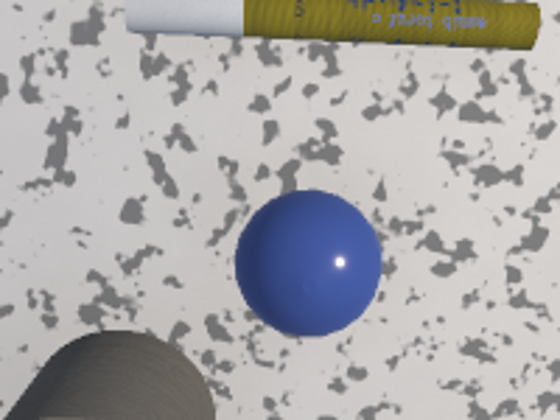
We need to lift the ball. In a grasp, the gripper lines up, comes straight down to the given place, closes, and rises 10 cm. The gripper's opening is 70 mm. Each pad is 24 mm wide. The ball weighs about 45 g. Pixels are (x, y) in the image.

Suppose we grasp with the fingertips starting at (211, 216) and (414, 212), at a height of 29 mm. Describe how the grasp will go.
It's held firmly, and lifts cleanly.
